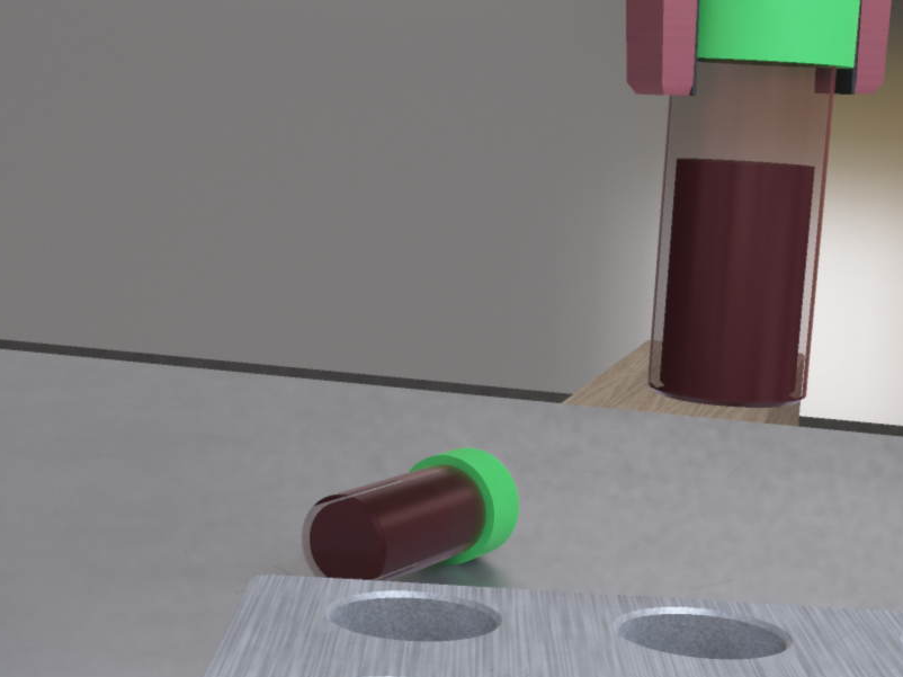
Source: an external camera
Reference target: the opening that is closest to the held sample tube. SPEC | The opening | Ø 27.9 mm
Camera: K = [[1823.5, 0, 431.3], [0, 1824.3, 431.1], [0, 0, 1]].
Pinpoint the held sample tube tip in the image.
(725, 395)
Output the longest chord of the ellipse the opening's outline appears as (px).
169 px
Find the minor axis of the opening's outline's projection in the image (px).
46 px
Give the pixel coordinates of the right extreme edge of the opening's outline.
(786, 640)
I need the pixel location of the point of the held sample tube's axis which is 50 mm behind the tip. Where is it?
(751, 84)
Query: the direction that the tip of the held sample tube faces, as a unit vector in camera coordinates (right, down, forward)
[-0.05, 0.98, 0.18]
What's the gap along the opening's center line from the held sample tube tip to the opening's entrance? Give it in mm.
39.9 mm
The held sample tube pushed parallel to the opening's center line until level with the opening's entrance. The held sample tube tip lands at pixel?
(706, 630)
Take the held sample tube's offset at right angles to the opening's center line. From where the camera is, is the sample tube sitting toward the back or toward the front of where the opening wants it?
back
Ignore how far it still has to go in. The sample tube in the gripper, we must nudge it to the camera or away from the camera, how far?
To the camera, 1.3 mm.
